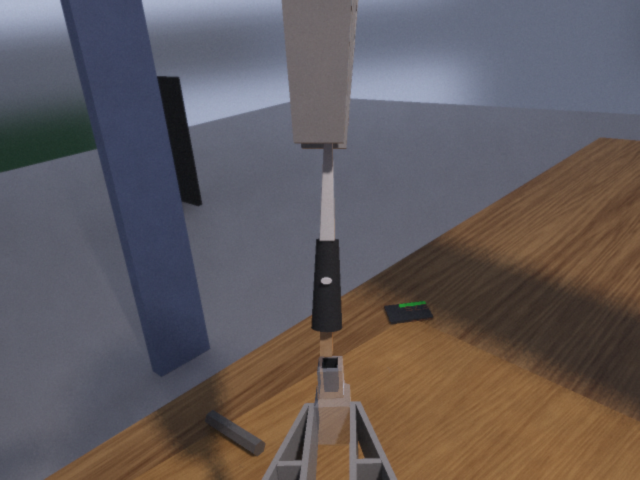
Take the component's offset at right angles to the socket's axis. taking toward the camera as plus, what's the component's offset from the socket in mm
+1.8 mm
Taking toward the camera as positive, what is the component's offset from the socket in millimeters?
1.8 mm
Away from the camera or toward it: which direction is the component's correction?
Away from the camera.
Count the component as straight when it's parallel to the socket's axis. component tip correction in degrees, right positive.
5
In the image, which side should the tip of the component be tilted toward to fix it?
Right
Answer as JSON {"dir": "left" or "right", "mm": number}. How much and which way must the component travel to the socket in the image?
{"dir": "right", "mm": 0.8}
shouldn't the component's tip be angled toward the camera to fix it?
no
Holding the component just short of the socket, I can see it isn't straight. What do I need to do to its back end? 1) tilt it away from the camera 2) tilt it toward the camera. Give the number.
2
